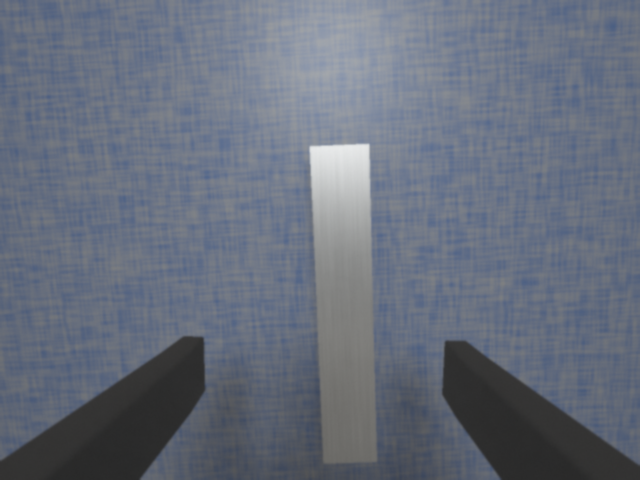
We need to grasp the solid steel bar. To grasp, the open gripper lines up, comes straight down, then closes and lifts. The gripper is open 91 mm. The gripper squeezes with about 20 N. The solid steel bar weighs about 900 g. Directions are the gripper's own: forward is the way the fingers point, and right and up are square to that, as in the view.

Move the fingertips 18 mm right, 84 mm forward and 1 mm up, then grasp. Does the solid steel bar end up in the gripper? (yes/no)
yes

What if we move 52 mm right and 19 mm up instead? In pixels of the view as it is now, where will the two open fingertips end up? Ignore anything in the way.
(340, 318) and (584, 322)

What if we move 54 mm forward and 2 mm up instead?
(236, 315) and (411, 318)

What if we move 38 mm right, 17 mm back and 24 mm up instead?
(300, 319) and (577, 323)

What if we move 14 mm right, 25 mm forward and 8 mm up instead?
(252, 323) and (458, 326)
